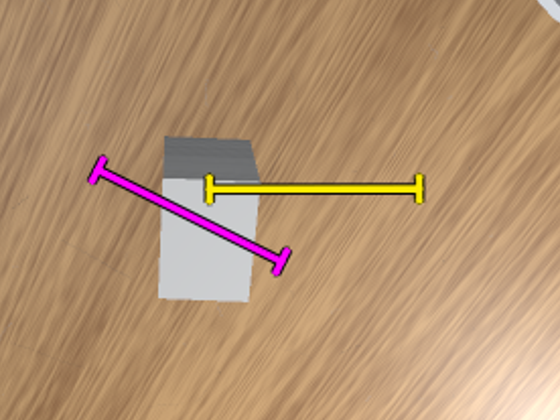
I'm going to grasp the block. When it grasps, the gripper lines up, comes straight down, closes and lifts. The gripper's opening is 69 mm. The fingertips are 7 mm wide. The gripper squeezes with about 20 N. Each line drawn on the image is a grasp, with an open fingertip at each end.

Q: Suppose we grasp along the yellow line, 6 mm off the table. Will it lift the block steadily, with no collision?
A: No
